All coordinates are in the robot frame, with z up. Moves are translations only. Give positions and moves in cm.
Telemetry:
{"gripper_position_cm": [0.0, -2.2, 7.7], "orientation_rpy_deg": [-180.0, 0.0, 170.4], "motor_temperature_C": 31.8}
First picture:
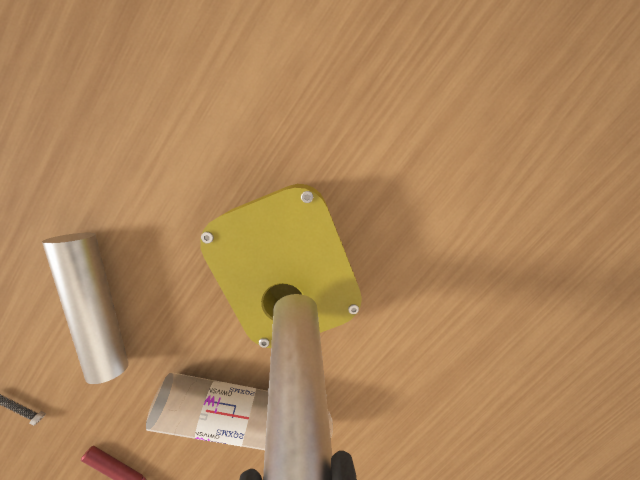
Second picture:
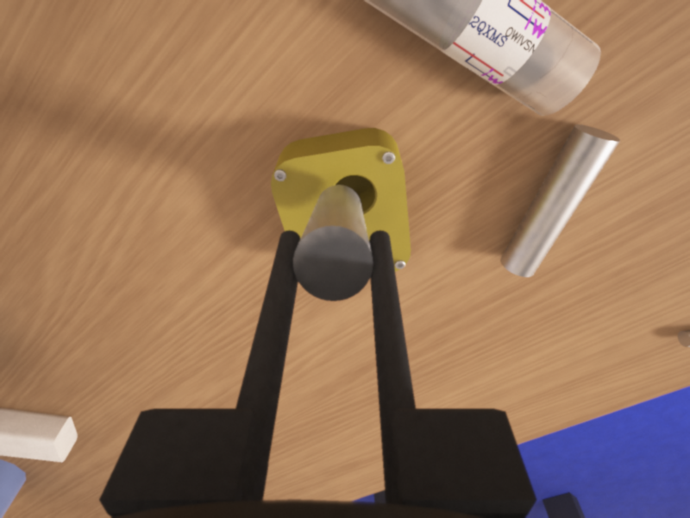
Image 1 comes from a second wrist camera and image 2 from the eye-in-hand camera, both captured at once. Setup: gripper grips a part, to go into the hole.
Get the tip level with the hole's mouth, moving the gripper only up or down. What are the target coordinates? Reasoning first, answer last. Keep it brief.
Now at [0.0, -2.2, 7.7]
Move by [0.0, 0.0, -0.8]
x: 0.0 + 0.0 = 0.0
y: -2.2 + 0.0 = -2.2
z: 7.7 - 0.8 = 6.9
So: [0.0, -2.2, 6.9]
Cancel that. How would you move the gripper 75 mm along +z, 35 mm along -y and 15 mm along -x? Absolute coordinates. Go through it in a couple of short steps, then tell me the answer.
Now at [0.0, -2.2, 7.7]
Move by [-1.5, -3.5, 7.5]
x: 0.0 - 1.5 = -1.5
y: -2.2 - 3.5 = -5.7
z: 7.7 + 7.5 = 15.2
So: [-1.5, -5.7, 15.2]
